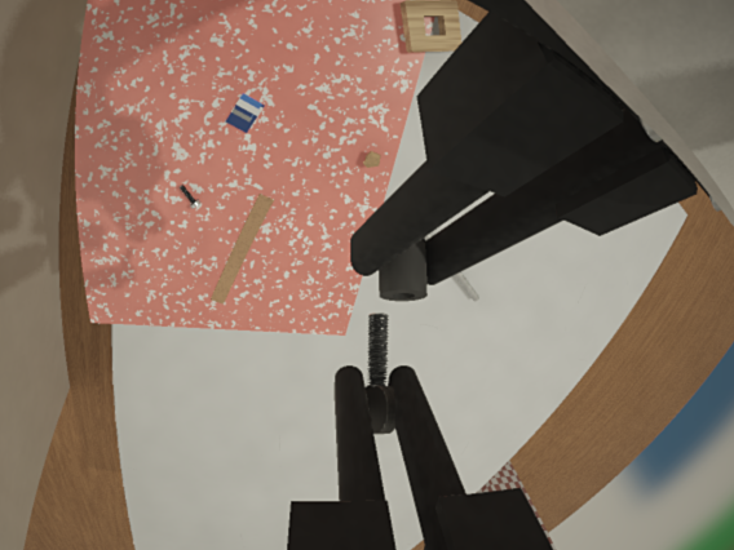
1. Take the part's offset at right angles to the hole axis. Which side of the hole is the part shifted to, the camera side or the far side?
The far side, 6 mm.
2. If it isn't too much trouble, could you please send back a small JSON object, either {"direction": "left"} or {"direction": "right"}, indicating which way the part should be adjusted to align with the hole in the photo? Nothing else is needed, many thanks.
{"direction": "right"}
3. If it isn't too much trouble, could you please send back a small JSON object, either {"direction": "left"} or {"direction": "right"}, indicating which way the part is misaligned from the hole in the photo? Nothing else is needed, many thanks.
{"direction": "left"}
